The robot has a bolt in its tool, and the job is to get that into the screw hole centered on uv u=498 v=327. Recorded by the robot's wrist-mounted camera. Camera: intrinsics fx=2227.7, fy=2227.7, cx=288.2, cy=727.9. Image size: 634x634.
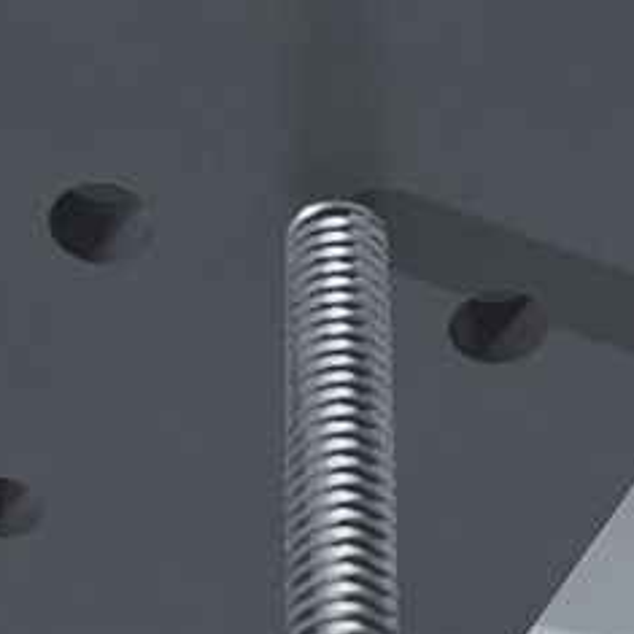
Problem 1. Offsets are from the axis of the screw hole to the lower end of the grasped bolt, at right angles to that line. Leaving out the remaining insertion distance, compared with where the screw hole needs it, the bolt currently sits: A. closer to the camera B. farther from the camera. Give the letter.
A
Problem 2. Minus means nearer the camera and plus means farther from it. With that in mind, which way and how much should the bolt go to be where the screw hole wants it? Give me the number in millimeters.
+14.0 mm
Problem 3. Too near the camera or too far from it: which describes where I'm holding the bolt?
Too near the camera.
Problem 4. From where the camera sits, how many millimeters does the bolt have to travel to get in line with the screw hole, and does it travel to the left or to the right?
12.7 mm, to the right
